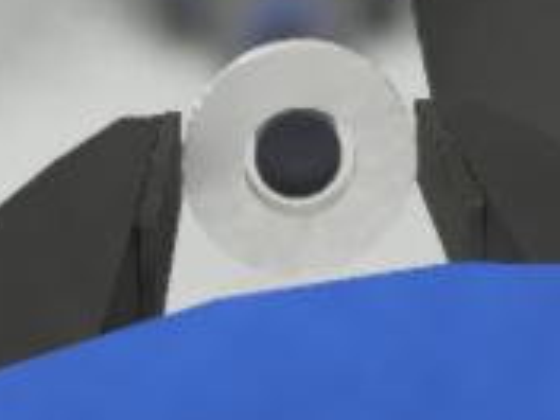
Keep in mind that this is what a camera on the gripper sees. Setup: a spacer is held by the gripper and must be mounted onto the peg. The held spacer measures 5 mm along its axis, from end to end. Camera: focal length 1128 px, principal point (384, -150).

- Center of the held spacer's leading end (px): (299, 151)
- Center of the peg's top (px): (298, 156)
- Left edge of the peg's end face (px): (254, 163)
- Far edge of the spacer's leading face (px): (312, 260)
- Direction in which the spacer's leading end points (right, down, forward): [-0.12, -0.08, 0.99]
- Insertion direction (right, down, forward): [-0.12, -0.08, 0.99]
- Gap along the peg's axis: 1.8 mm
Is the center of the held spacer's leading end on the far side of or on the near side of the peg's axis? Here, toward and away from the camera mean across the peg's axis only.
Near side
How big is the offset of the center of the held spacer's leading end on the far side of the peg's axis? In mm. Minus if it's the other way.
-1.4
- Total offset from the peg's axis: 1.4 mm
